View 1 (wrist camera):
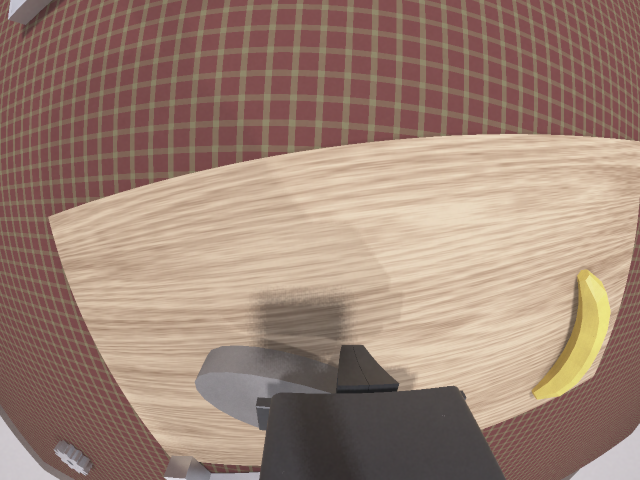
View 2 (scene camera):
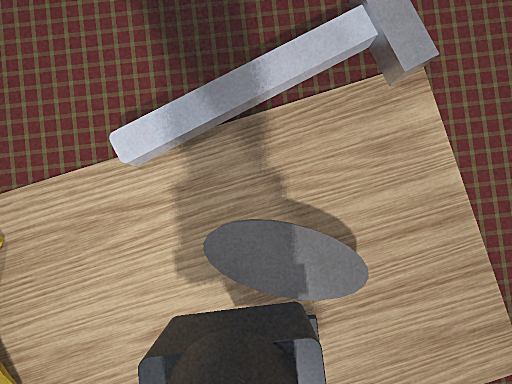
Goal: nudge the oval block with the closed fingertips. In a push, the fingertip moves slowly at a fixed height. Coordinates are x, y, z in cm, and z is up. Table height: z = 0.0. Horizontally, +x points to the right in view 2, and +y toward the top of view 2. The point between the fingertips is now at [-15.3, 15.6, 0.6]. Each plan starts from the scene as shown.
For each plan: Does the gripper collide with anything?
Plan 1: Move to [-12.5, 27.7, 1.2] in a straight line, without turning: Yes
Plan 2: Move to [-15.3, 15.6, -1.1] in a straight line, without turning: Yes
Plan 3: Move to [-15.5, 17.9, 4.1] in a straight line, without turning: No
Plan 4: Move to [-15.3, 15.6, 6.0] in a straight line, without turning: No
